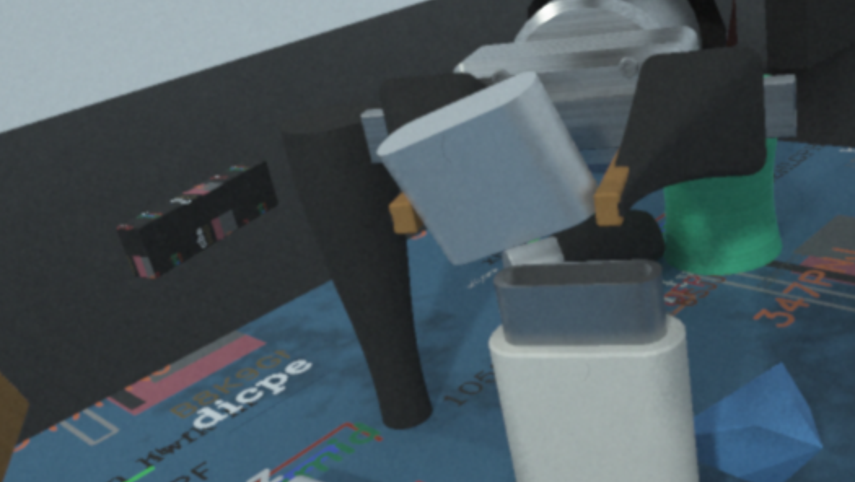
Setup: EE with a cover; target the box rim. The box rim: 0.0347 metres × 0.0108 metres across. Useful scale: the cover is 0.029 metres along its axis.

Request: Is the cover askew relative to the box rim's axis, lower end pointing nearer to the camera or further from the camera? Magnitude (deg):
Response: 4° further

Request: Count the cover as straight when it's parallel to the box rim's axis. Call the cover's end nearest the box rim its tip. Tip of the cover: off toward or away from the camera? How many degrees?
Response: Away, 4°

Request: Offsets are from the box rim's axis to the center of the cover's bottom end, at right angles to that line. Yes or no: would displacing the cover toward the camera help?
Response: Yes

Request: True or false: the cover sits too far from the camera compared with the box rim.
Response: True

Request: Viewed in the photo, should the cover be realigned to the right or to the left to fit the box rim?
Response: Right

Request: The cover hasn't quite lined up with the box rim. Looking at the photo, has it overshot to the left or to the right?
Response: It has overshot to the left.

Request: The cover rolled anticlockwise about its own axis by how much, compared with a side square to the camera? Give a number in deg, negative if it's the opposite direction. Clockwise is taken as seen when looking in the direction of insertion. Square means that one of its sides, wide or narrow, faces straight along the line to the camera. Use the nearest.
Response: -28
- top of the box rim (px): (576, 273)
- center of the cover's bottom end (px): (524, 228)
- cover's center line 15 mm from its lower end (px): (489, 171)
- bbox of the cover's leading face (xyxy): [450, 190, 602, 265]
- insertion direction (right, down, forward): [0.15, 0.88, 0.45]
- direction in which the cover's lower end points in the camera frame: [0.47, 0.75, 0.47]
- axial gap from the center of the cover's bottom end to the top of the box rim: 6.1 mm
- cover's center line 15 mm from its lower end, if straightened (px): (512, 162)
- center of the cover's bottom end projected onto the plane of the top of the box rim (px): (528, 254)
